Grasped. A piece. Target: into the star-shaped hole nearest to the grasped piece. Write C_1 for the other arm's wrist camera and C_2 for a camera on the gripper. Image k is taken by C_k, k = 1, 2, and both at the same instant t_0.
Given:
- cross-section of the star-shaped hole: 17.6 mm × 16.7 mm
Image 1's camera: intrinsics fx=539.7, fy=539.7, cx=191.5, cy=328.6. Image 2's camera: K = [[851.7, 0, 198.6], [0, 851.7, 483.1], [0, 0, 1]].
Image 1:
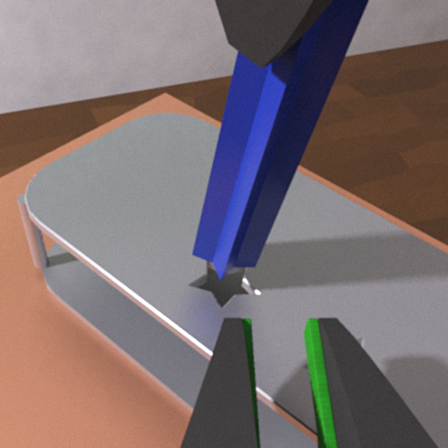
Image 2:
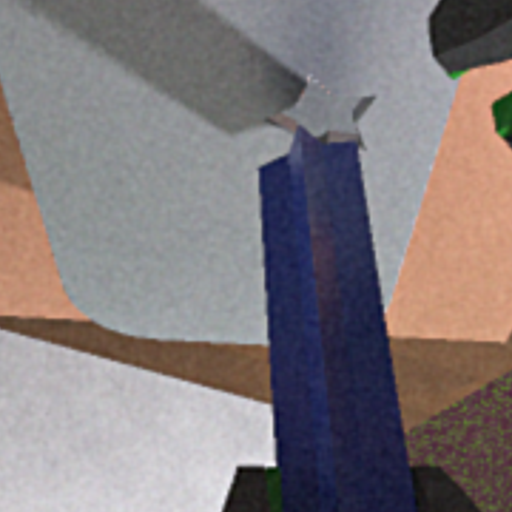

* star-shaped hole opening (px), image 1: (224,280)
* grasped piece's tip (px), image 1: (224,252)
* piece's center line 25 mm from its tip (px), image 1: (245,187)
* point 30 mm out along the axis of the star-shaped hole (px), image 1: (237,189)
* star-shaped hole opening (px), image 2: (322,122)
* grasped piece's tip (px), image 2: (310,167)
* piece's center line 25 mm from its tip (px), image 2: (321,273)
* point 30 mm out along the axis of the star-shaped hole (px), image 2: (317,271)
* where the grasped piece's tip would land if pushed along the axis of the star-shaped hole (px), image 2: (311,131)
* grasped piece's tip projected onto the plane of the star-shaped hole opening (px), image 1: (222,273)
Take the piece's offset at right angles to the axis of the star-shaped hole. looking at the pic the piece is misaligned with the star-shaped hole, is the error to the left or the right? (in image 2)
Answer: to the left
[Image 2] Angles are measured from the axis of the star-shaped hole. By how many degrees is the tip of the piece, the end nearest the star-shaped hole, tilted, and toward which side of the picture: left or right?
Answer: 6° to the left
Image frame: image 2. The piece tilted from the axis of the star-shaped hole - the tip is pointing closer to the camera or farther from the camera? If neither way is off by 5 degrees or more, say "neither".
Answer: farther
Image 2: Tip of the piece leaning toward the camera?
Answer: No
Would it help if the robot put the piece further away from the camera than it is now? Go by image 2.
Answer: No
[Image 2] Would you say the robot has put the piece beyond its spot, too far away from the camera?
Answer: Yes
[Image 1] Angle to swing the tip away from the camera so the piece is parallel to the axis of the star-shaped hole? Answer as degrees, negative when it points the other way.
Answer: -10
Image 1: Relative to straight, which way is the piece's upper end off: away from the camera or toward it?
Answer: Its upper end is off toward the camera.
